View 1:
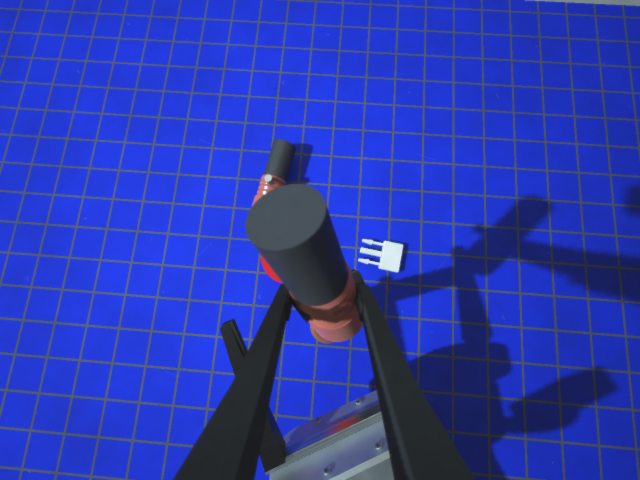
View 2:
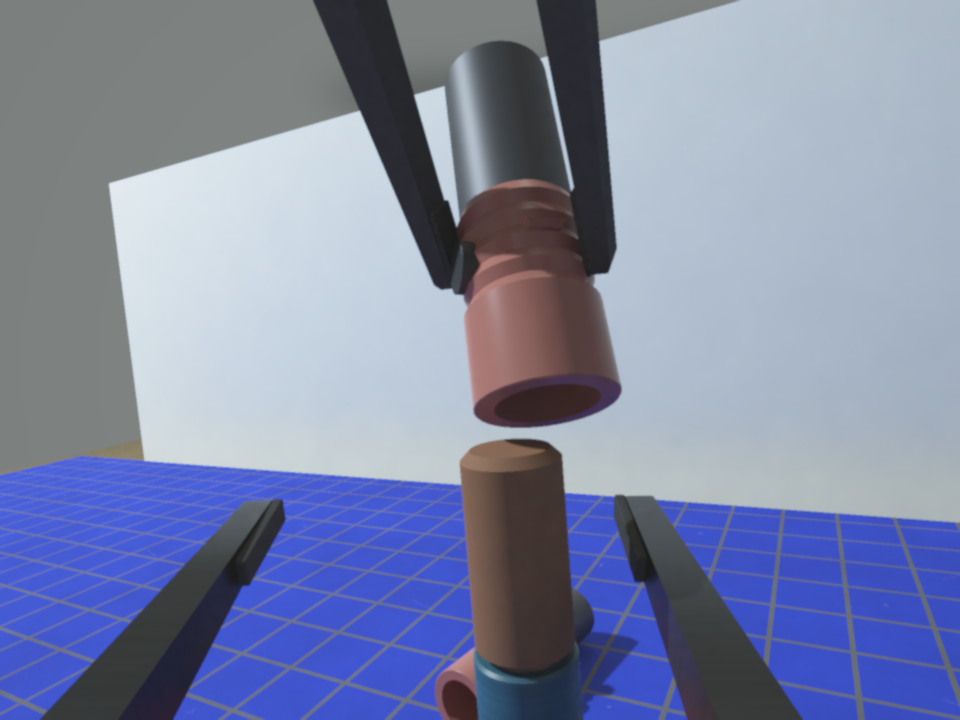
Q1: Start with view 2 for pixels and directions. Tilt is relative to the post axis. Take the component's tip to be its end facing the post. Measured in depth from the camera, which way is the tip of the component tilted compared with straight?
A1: Toward the camera
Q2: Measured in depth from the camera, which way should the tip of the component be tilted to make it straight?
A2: Away from the camera
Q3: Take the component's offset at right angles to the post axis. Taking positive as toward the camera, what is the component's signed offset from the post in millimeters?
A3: -5 mm
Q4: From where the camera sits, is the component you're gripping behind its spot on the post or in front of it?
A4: Behind
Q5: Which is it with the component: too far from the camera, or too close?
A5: Too far from the camera, 5 mm.
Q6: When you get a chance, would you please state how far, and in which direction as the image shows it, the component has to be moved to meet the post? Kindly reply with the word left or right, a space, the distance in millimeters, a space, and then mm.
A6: left 8 mm
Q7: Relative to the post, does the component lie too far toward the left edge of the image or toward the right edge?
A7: It lies too far toward the right edge.
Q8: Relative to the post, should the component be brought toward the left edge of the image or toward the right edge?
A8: It should be brought toward the left edge.
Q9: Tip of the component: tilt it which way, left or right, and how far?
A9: 4° to the left
